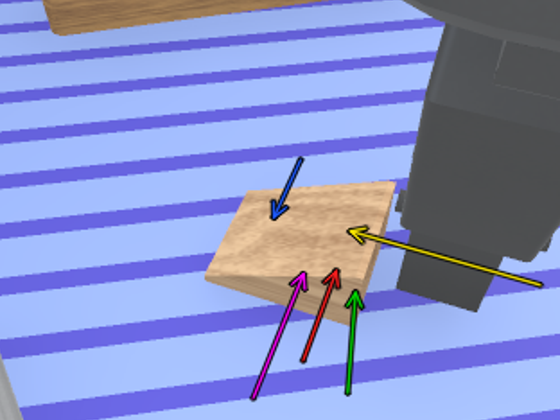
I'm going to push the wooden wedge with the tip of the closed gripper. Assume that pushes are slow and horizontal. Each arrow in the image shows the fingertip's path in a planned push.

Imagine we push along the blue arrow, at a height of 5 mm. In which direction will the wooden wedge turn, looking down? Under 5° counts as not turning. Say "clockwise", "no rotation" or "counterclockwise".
counterclockwise
